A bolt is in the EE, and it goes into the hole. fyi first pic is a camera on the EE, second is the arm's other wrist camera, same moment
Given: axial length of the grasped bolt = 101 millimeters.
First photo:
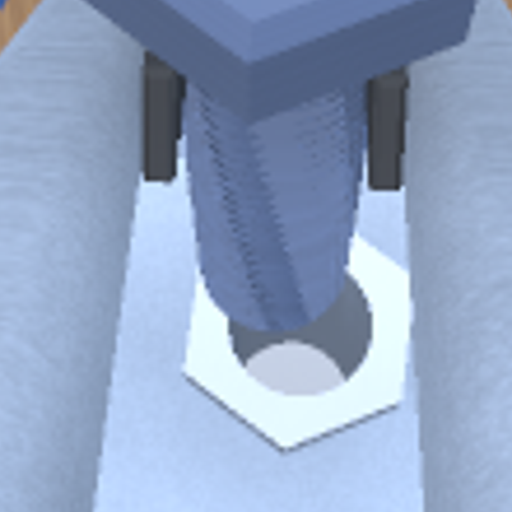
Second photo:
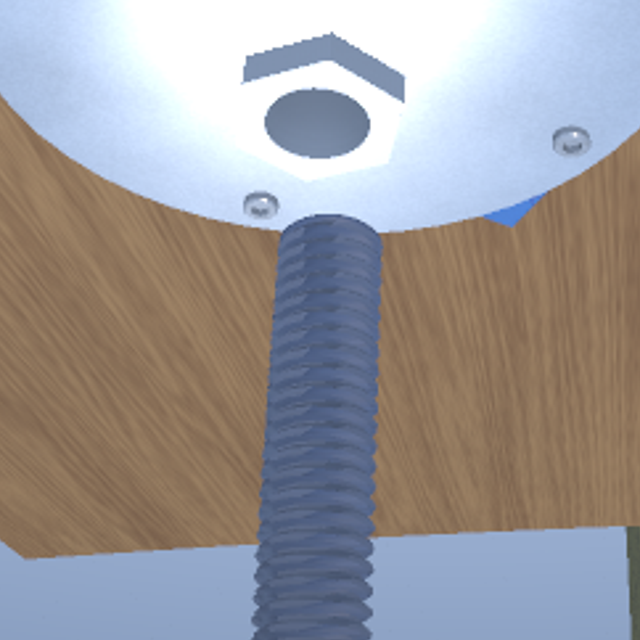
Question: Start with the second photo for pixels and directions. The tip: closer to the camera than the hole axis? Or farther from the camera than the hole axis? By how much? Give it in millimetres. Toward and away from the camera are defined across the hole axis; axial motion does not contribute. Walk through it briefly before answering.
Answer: Tip at (330, 241), hole at (317, 124)
Gap along the axis ≈ 21.7 mm
Pushed straight in, it lands at (338, 137)
Its miss has a component of 11.4 px farther from the camera
Scale that way ≈ 4.18 px/mm
Offset = 11.4 / 4.18 = 2.7 mm
Final answer: farther, 2.7 mm
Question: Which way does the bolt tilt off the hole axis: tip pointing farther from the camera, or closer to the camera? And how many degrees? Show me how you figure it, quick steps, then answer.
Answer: Tip at (330, 241)
50 mm back along its center line: (314, 555)
If it were straight, that would be at (312, 549)
The difference has a component of 6.3 px farther from the camera
At about 2.82 px/mm, that's 6.3 / 2.82 = 2.2 mm
Its rear end leans asin(2.2 / 50) = 3° that way, so its tip points closer to the camera
Final answer: closer, 3 degrees
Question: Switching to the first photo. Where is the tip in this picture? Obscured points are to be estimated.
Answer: (273, 262)
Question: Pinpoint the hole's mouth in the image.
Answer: (300, 325)
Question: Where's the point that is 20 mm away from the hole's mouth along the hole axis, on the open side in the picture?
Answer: (304, 292)
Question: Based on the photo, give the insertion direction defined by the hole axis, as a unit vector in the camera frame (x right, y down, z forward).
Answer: [-0.08, 0.37, 0.93]
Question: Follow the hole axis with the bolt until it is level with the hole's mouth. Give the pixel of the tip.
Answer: (271, 300)
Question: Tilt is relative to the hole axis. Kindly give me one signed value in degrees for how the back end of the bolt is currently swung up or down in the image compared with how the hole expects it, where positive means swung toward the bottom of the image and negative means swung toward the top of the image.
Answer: -3°
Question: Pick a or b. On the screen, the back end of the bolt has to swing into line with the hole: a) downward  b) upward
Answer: a
